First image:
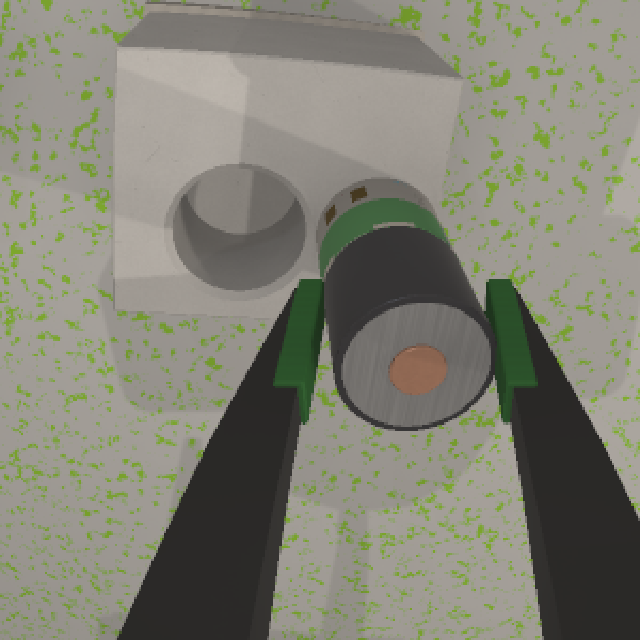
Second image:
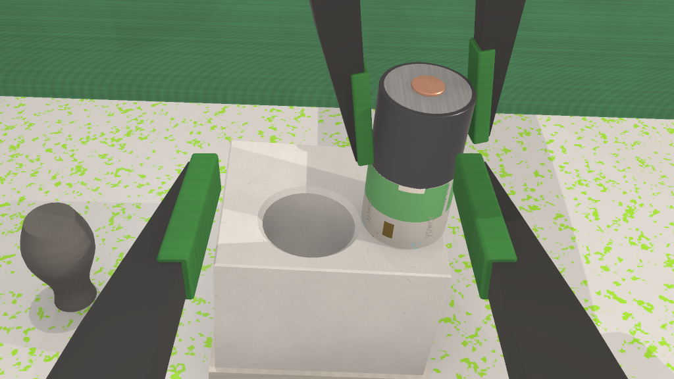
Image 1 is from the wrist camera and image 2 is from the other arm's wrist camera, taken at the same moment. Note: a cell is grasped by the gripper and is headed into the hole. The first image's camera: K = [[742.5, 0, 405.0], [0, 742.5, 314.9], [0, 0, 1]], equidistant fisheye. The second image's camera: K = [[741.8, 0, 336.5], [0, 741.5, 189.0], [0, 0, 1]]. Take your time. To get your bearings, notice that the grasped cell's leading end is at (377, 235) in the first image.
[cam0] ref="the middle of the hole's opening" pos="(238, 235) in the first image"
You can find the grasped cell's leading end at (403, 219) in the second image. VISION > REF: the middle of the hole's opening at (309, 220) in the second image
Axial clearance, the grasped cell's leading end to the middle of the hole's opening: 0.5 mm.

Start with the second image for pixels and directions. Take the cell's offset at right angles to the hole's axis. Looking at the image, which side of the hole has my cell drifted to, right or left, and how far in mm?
Right, 36 mm

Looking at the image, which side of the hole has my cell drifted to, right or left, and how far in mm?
Right, 36 mm

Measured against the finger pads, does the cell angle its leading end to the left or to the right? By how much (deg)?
9 deg left

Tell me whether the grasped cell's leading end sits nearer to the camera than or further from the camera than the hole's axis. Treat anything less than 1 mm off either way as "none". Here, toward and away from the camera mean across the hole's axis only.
further

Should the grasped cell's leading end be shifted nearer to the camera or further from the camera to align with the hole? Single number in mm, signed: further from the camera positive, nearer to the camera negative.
-8
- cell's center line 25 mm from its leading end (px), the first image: (391, 280)
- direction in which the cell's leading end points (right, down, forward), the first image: [-0.16, -0.52, 0.84]
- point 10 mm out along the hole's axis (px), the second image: (311, 200)
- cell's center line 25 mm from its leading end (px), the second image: (412, 169)
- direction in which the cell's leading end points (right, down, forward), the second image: [-0.08, 0.75, 0.66]
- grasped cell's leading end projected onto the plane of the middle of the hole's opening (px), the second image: (403, 220)
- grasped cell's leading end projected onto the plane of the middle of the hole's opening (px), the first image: (377, 234)
